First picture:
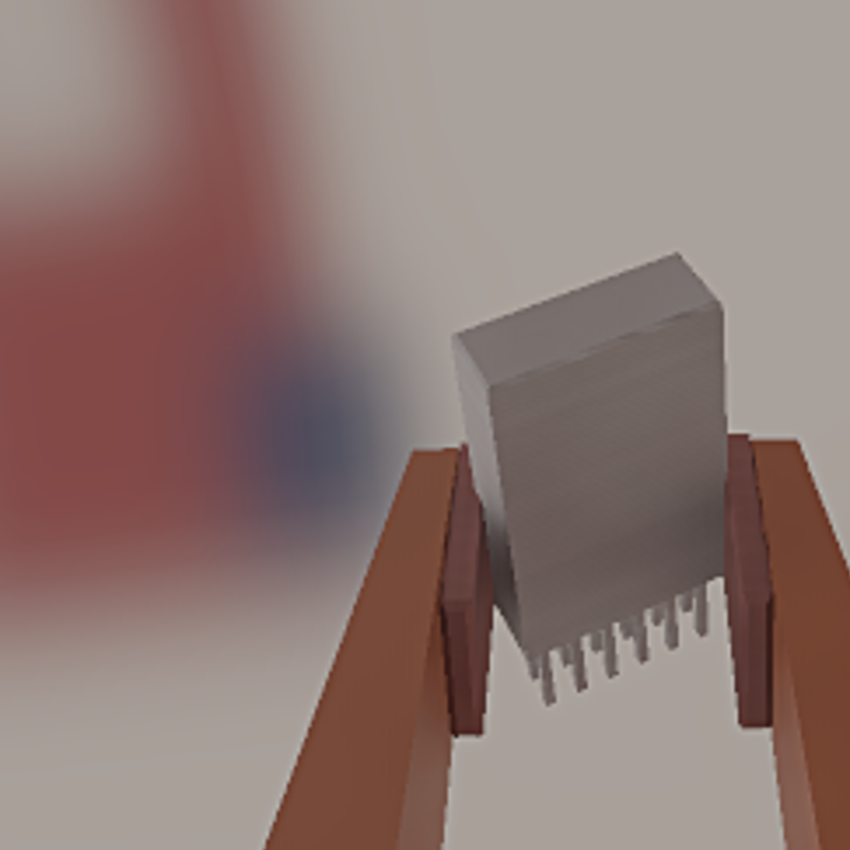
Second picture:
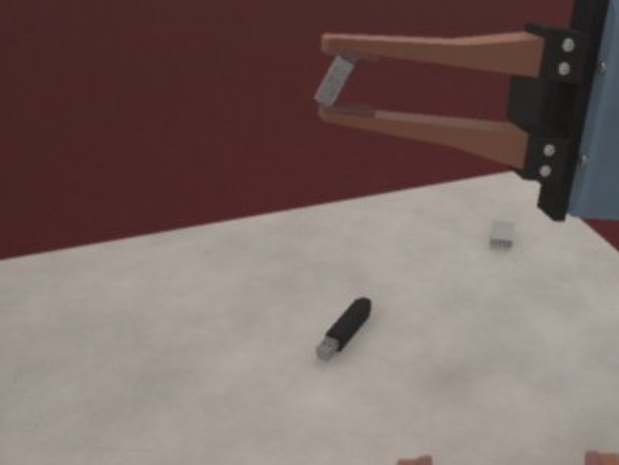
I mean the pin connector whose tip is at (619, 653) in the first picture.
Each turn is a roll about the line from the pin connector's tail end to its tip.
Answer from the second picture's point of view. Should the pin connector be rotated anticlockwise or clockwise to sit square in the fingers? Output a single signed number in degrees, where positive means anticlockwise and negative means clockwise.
25

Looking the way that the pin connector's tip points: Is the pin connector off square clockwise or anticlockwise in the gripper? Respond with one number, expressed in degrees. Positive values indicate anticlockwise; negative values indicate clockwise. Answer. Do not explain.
25

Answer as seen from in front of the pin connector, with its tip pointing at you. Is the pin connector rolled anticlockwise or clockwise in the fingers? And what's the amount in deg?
clockwise, 25 deg
